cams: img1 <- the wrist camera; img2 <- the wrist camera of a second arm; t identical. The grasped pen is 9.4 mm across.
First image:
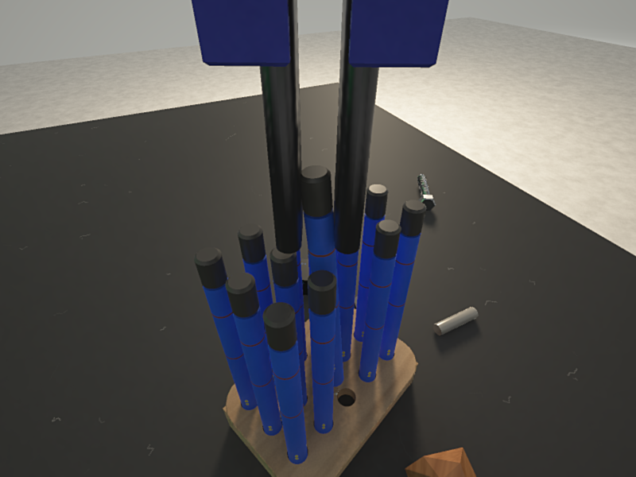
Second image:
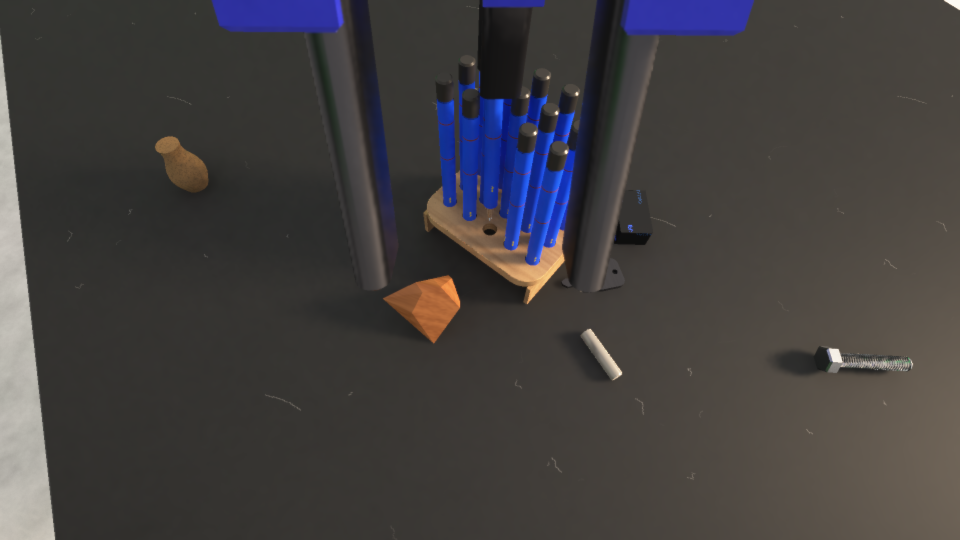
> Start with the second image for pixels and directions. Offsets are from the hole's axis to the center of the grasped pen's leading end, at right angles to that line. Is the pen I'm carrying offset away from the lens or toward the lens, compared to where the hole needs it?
It's offset away from the lens.

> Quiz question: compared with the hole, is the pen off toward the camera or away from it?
Away from it

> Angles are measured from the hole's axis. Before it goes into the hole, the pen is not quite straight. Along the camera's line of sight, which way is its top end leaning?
Away from the camera

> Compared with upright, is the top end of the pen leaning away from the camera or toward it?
away
